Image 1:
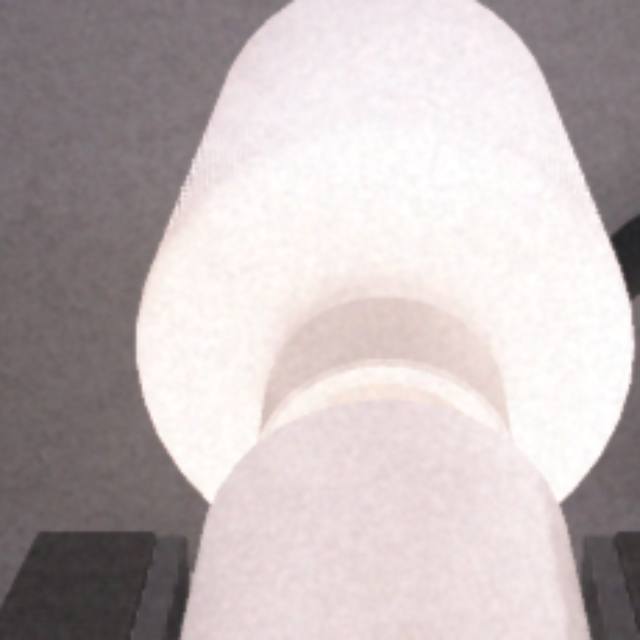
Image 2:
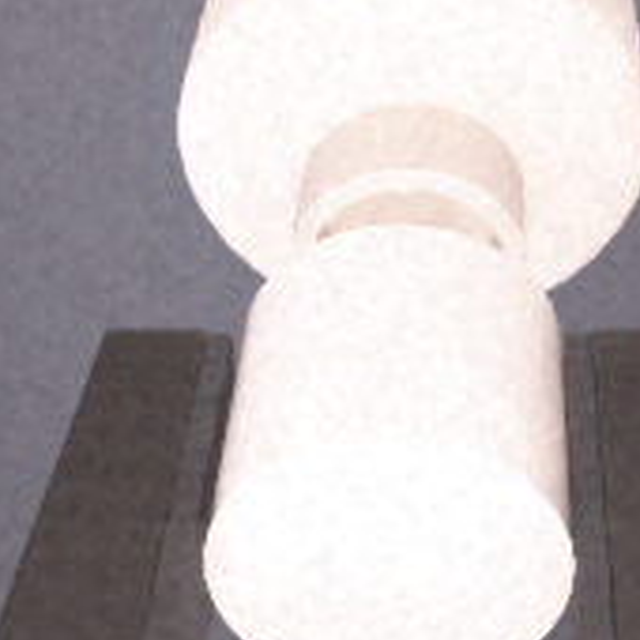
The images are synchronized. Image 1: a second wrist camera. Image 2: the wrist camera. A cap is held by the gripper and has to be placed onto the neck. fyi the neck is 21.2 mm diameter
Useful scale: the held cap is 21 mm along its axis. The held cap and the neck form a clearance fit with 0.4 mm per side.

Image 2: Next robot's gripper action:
It's lined up and straight, so guide it straight on.
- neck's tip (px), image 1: (385, 479)
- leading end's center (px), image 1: (385, 559)
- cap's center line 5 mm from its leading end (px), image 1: (385, 613)
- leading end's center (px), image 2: (403, 345)
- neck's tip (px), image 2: (407, 266)
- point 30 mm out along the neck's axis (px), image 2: (389, 560)
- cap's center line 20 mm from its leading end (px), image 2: (390, 552)
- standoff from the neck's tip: 9 mm
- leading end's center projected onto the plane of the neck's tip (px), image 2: (407, 269)
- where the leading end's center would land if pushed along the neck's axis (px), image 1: (385, 475)

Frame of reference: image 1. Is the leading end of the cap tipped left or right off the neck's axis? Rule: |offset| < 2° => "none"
none
